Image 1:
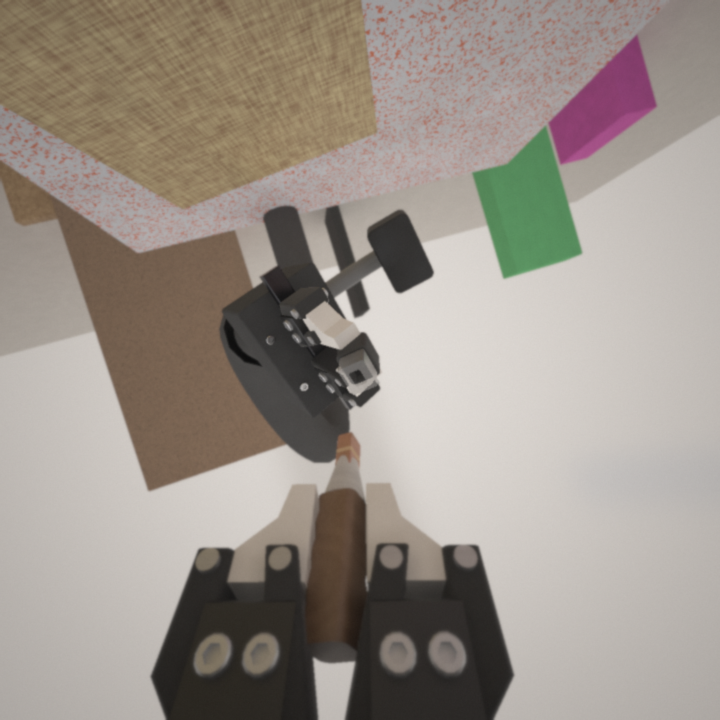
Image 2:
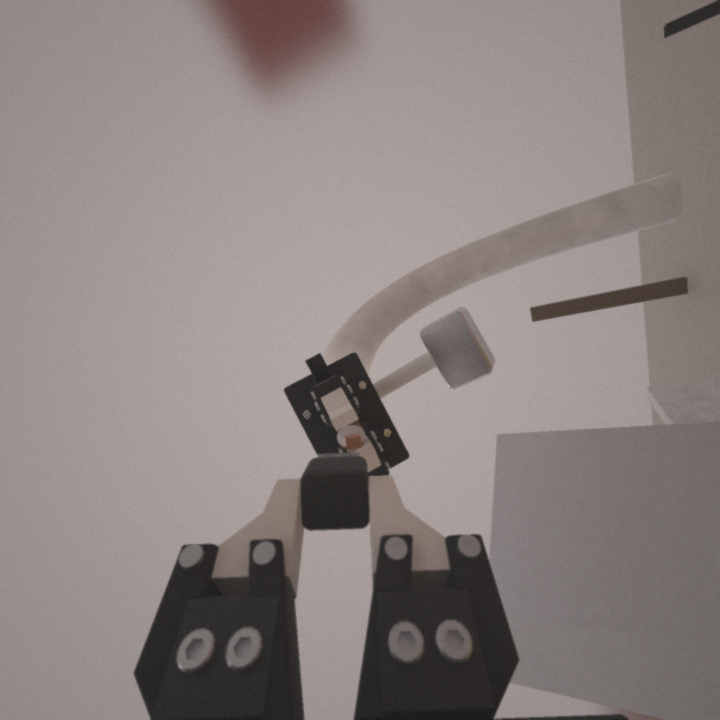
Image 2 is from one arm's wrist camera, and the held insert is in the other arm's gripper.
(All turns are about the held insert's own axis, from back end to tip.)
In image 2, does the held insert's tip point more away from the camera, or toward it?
toward
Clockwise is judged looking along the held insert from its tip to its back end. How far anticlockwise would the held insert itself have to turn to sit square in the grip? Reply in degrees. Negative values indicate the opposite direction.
22
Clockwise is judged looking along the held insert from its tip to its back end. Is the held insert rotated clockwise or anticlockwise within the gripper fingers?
clockwise
